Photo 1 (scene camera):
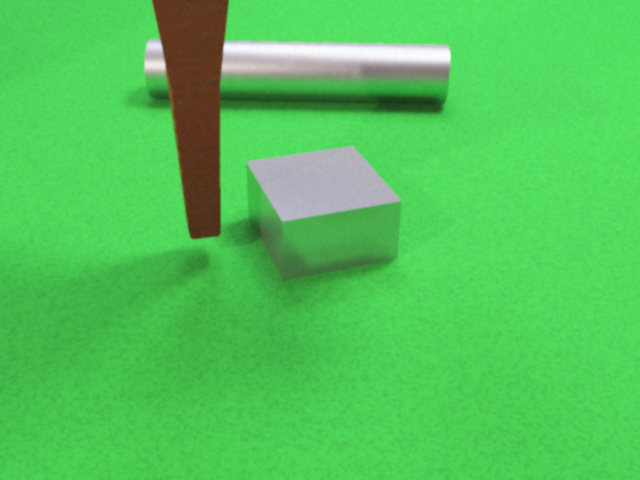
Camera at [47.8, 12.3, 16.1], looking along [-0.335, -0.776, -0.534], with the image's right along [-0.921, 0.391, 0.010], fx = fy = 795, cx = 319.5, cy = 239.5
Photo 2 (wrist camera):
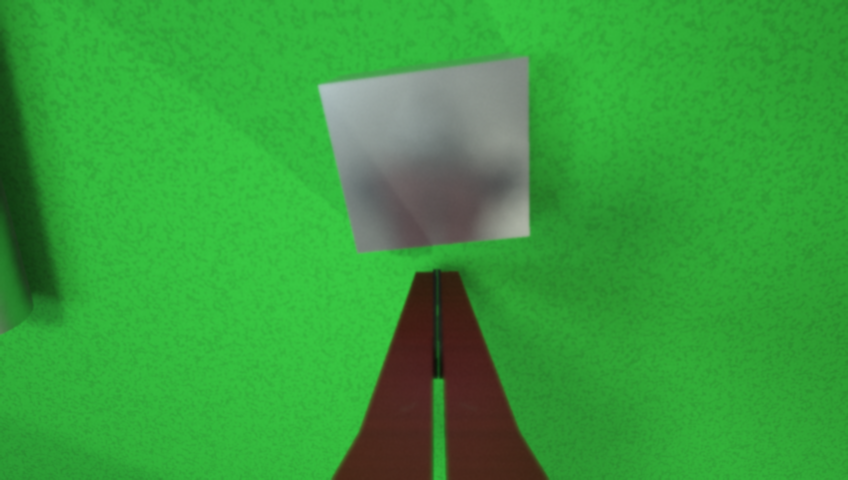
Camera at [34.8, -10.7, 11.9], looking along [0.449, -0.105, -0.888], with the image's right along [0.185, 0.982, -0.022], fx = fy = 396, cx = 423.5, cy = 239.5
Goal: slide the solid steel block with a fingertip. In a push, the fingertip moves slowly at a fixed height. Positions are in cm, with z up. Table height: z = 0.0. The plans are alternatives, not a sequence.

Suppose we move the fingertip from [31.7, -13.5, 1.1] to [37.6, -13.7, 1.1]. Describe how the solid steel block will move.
It slides, and turns counterclockwise by about 40° (seen from above).

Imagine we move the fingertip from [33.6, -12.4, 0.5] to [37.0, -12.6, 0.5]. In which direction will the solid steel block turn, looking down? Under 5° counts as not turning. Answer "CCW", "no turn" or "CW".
CCW

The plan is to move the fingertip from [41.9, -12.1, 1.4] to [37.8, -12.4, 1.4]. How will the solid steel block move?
It slides, and turns clockwise by about 20° (seen from above).

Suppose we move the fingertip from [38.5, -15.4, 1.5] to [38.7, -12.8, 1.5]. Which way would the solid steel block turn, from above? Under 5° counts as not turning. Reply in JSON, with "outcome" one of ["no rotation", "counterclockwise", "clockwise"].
{"outcome": "counterclockwise"}

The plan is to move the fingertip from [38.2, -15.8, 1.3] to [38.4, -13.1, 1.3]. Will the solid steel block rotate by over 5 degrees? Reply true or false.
true

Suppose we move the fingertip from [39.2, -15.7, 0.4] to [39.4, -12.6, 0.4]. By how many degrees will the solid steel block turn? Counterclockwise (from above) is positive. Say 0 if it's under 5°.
23
